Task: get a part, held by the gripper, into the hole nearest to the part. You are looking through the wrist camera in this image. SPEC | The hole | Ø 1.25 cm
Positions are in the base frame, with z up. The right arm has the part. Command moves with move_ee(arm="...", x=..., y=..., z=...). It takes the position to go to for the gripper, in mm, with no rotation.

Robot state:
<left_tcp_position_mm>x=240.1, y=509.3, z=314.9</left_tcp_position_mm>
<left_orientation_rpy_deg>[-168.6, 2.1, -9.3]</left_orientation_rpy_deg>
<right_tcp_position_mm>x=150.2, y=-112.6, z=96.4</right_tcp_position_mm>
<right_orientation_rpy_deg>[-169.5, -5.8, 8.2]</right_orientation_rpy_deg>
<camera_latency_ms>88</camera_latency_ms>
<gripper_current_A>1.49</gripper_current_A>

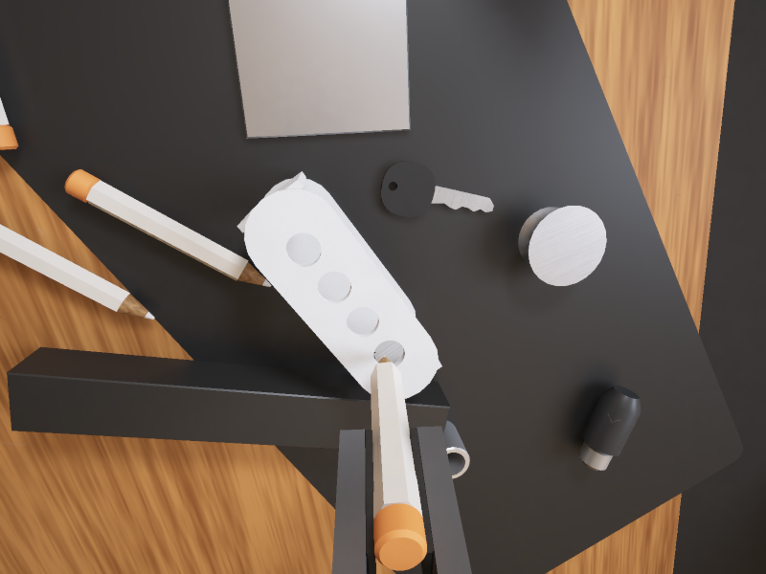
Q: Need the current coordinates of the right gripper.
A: x=150.2, y=-112.6, z=96.4
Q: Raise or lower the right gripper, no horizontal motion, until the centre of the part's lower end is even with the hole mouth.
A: move_ee(arm="right", x=150.2, y=-112.6, z=95.3)
